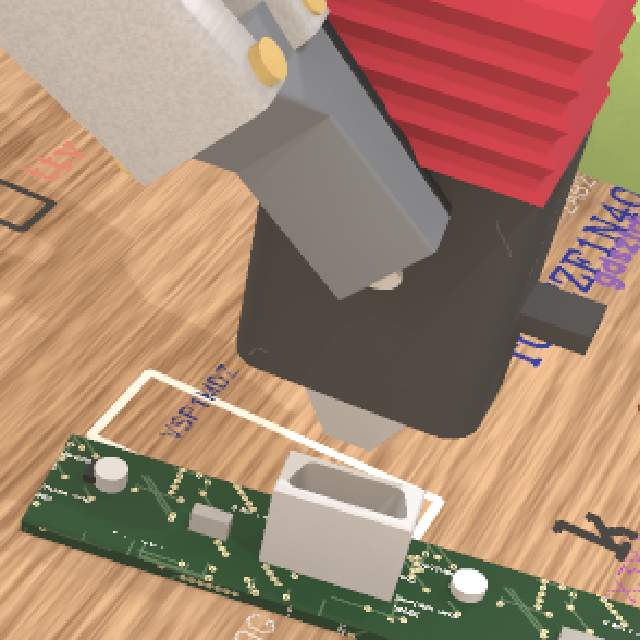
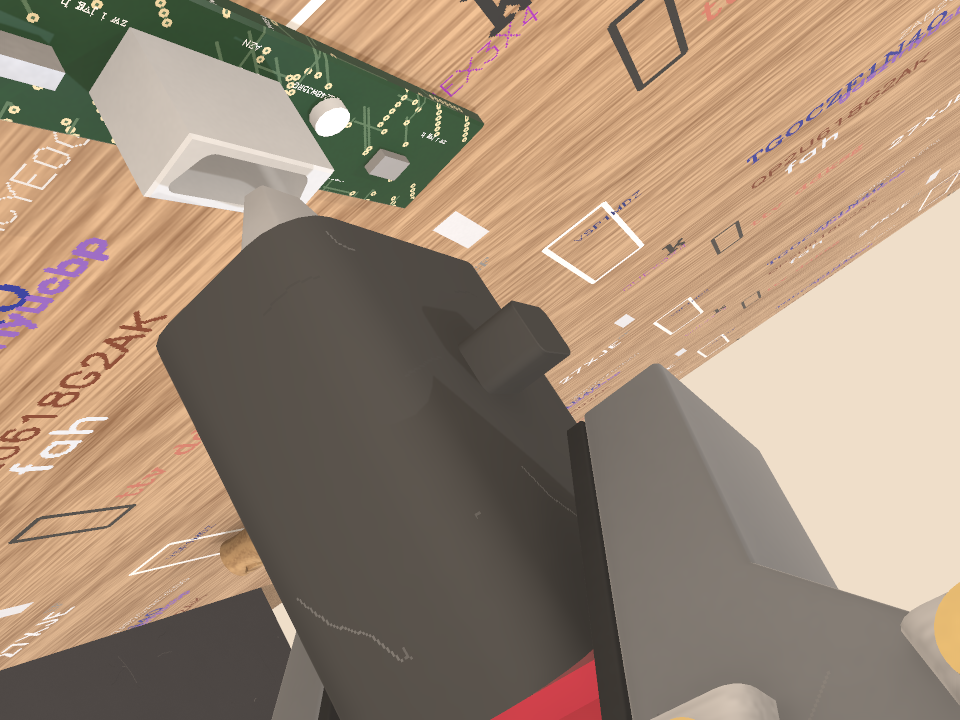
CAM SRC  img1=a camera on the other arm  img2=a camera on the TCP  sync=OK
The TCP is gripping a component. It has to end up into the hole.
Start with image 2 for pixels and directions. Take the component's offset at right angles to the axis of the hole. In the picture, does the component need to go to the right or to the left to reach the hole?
It needs to go to the left.
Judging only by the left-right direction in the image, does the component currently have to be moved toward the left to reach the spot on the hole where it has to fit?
Yes
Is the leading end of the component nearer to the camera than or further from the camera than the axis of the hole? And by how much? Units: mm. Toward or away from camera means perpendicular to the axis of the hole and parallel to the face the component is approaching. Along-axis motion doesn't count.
4.3 mm nearer
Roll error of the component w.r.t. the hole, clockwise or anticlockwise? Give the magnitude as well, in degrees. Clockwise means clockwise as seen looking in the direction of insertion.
6.6° clockwise
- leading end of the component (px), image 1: [349, 438]
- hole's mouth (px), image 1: [350, 488]
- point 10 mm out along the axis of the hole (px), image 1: [363, 440]
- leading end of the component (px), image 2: [274, 198]
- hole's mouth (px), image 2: [248, 184]
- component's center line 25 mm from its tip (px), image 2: [380, 379]
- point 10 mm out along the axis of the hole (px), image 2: [285, 248]
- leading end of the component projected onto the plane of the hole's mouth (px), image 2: [250, 157]
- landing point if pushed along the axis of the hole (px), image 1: [342, 468]
